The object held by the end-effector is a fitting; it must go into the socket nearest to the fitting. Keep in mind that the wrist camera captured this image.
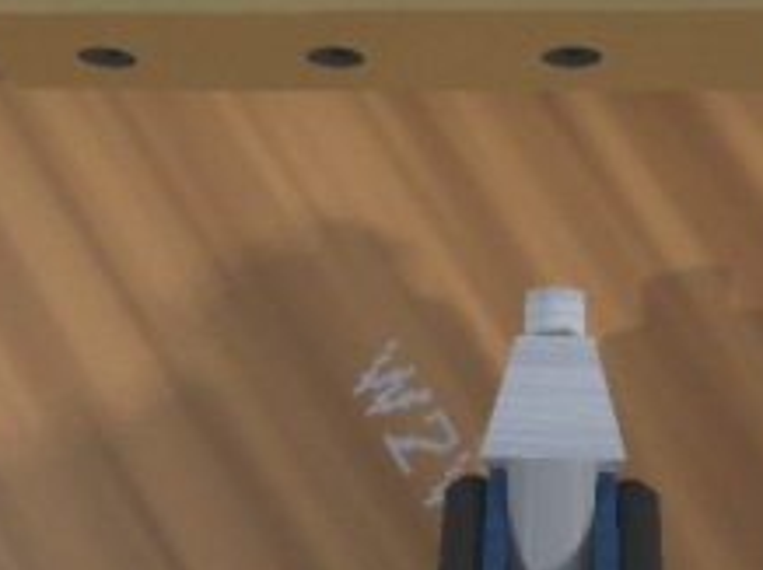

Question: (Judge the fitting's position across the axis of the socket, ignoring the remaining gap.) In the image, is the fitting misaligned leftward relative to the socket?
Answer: Yes

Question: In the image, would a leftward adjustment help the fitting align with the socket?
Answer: No
